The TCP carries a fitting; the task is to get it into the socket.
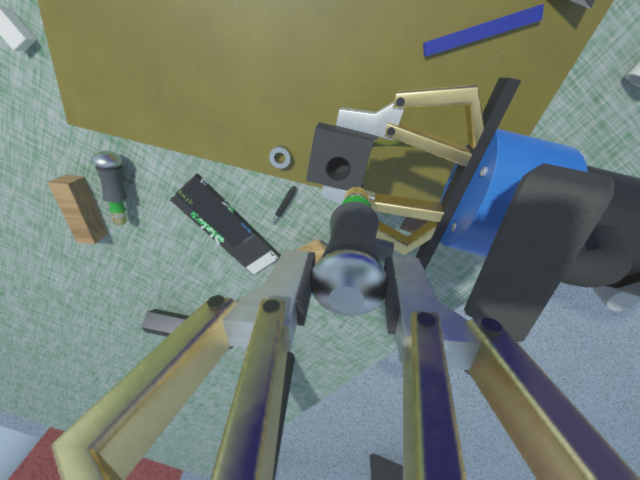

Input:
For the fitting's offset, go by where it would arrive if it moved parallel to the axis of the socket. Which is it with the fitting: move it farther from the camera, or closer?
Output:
Move it closer to the camera, 6.8 mm.

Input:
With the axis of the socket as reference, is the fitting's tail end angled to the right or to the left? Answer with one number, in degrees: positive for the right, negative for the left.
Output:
-1
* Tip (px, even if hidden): (356, 196)
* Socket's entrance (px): (338, 169)
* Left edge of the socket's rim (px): (326, 168)
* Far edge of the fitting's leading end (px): (355, 204)
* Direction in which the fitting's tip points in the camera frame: [0.15, -0.52, 0.84]
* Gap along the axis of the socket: 21.7 mm
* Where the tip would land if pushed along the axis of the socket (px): (357, 182)
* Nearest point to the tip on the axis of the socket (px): (335, 182)
